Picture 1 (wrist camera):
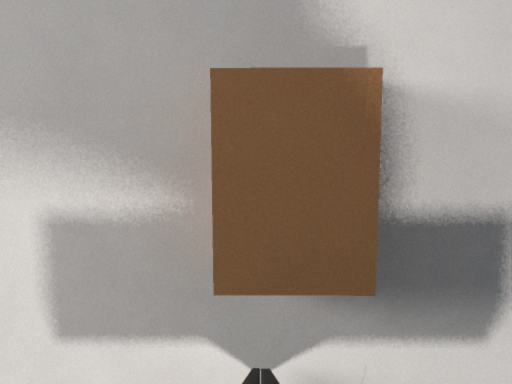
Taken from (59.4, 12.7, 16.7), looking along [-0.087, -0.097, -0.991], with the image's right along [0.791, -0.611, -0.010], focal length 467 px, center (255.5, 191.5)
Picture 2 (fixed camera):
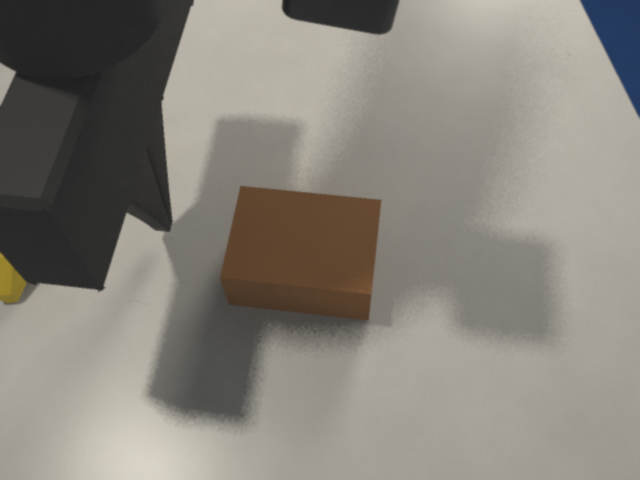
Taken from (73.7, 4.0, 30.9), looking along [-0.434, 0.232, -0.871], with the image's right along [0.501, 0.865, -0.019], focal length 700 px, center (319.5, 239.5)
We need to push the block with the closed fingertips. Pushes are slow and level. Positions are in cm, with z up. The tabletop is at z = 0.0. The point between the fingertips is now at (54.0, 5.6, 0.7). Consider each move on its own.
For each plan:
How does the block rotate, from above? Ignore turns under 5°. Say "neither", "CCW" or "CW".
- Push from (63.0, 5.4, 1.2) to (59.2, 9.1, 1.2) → CW
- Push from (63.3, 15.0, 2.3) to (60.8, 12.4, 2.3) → neither
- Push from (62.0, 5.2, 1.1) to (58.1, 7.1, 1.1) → CW
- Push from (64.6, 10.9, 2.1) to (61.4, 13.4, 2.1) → CCW
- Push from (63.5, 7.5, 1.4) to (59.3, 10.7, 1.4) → neither
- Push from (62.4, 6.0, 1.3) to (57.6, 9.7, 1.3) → CW
